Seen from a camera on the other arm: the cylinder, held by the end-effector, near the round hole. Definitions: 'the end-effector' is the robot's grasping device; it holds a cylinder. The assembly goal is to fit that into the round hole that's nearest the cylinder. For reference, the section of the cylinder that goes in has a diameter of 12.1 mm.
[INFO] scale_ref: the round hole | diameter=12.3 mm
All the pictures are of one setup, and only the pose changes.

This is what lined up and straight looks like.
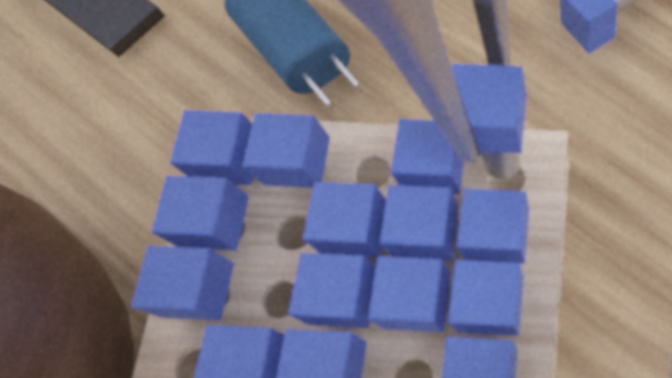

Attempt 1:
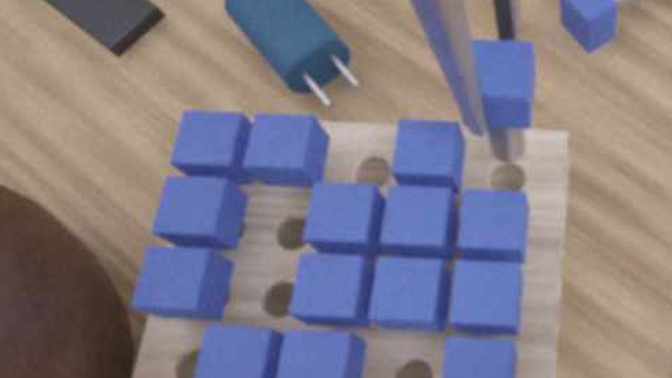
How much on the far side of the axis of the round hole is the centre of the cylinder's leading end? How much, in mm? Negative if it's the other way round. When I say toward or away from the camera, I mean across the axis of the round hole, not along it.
4.5
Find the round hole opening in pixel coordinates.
(506, 178)
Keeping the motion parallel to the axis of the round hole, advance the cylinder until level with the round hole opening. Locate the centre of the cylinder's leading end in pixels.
(512, 165)

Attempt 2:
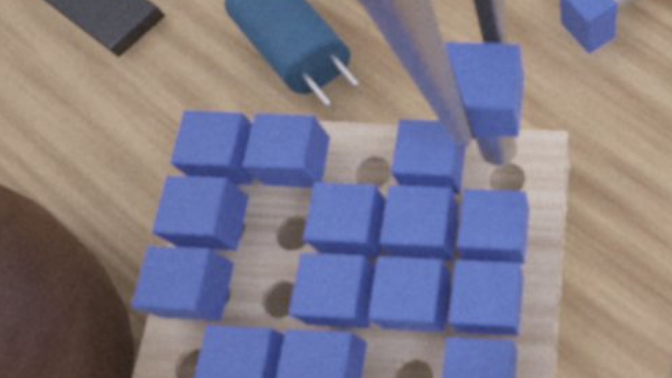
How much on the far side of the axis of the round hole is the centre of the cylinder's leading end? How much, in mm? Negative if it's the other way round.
-0.1
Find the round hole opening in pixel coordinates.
(506, 178)
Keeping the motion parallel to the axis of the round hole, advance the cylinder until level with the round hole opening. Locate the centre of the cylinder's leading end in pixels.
(506, 178)

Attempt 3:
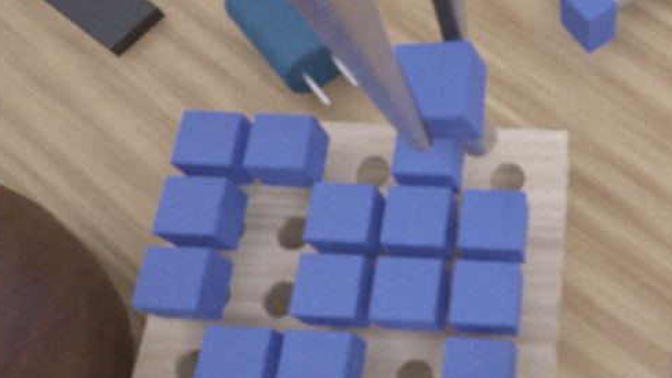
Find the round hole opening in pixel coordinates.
(506, 178)
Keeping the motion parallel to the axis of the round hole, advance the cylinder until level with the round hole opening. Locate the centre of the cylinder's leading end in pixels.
(493, 181)

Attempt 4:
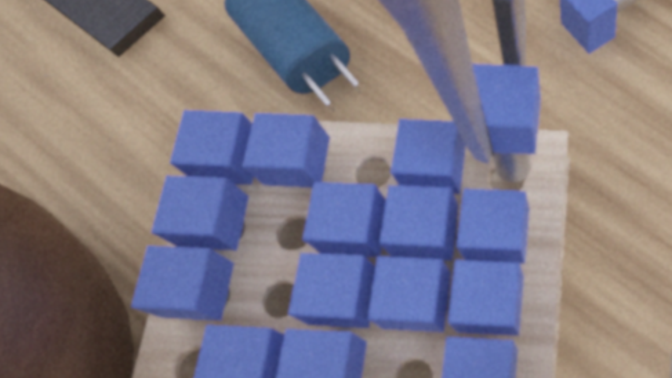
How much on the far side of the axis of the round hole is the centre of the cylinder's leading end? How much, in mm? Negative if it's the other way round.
-2.4
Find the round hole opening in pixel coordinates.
(506, 178)
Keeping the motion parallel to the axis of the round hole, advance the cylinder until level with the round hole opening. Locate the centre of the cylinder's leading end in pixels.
(517, 182)

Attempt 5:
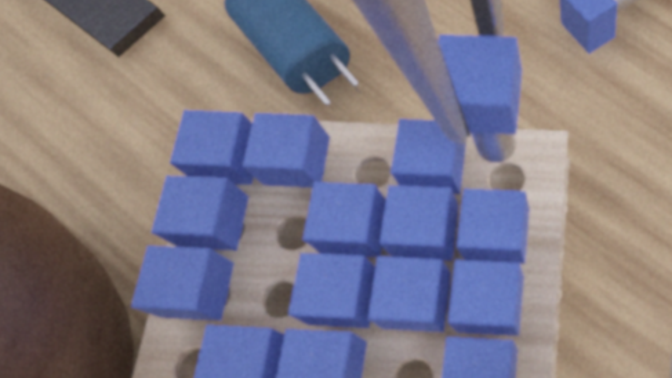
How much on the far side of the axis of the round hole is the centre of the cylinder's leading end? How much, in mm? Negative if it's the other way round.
-2.4
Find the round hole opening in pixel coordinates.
(506, 178)
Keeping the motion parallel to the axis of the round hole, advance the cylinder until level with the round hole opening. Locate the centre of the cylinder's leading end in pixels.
(507, 185)

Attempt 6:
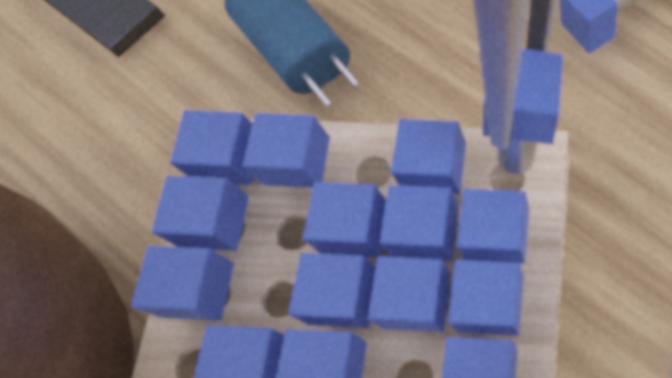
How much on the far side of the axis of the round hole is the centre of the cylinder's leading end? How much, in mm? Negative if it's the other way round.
-3.6
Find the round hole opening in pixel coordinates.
(506, 178)
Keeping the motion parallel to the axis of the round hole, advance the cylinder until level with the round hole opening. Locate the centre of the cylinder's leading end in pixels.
(521, 185)

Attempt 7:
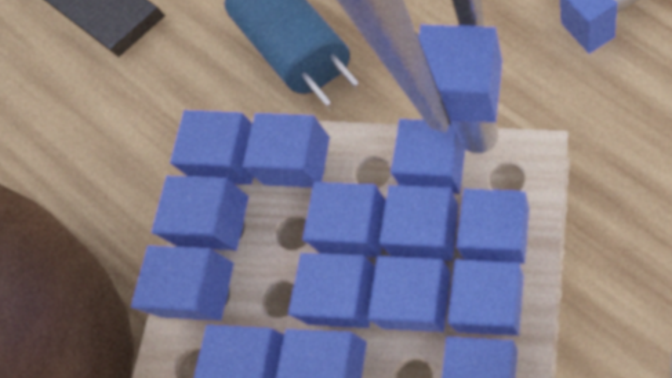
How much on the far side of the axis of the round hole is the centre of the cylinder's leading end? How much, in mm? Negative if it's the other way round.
3.2
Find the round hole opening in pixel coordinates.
(506, 178)
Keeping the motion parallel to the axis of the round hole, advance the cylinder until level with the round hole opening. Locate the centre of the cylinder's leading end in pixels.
(491, 174)
